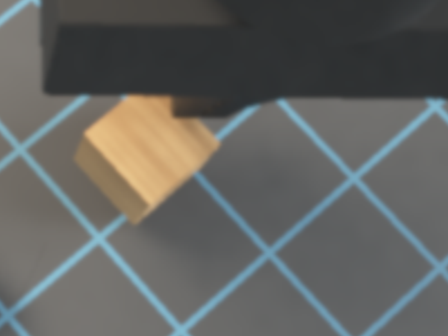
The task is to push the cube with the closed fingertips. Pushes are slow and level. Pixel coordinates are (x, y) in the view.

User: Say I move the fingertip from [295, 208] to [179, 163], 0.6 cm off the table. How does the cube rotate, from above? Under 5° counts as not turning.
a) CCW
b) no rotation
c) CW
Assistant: a
